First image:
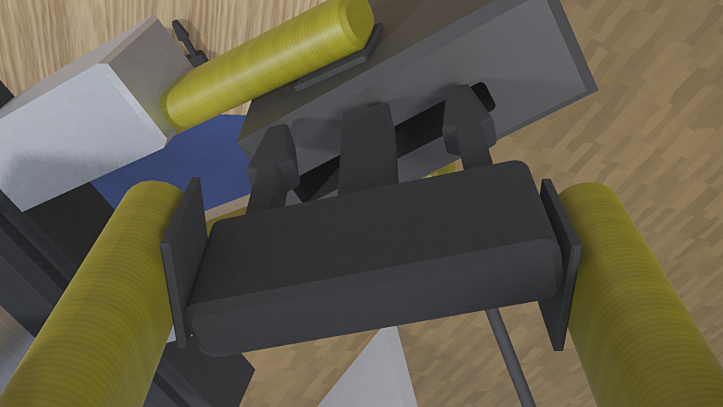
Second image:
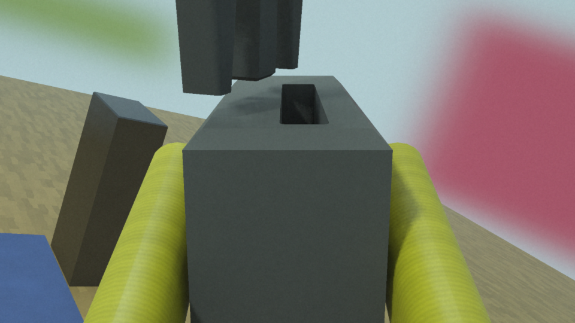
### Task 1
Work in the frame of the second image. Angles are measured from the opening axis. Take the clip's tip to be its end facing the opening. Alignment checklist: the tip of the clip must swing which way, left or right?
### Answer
right
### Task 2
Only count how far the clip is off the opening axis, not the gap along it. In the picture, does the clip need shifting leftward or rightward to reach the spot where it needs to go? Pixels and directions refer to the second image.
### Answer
It needs shifting rightward.
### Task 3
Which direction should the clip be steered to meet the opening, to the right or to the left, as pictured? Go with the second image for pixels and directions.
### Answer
It should be steered to the right.
